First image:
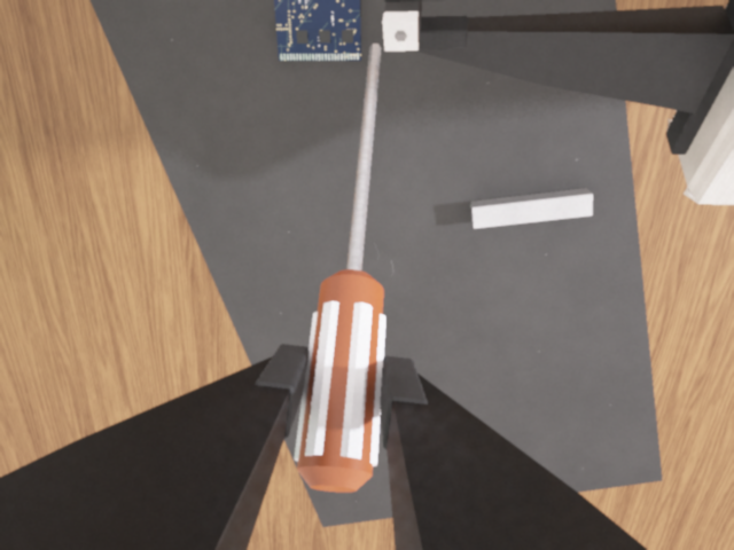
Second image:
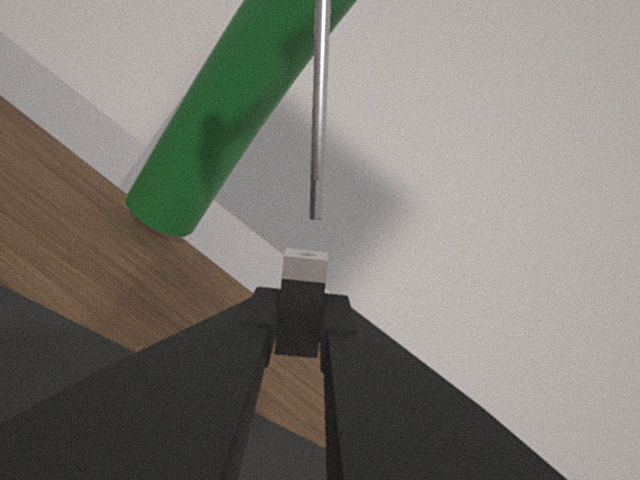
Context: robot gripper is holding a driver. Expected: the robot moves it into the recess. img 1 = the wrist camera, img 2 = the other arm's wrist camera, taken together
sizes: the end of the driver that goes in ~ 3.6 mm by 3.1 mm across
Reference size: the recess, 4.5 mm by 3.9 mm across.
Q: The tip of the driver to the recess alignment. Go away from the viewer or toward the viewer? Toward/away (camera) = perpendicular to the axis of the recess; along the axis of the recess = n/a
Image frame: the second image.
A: toward
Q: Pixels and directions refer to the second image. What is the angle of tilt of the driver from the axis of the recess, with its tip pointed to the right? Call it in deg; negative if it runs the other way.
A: 4
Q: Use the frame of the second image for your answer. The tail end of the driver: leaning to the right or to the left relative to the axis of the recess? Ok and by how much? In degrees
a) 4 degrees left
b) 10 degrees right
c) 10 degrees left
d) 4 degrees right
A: a
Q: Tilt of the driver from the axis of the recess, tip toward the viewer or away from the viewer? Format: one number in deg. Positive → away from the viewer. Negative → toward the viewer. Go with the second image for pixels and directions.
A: 2
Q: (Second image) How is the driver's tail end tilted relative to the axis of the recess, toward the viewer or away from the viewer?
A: toward
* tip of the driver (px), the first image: (375, 47)
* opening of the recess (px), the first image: (400, 36)
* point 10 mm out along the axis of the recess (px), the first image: (398, 55)
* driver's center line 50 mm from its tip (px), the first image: (363, 170)
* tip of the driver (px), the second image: (315, 219)
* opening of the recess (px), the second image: (306, 254)
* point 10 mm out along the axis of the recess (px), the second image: (310, 213)
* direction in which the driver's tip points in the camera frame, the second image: [-0.04, 0.98, 0.17]
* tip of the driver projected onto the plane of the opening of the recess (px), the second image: (312, 249)
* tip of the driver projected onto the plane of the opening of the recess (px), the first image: (378, 32)
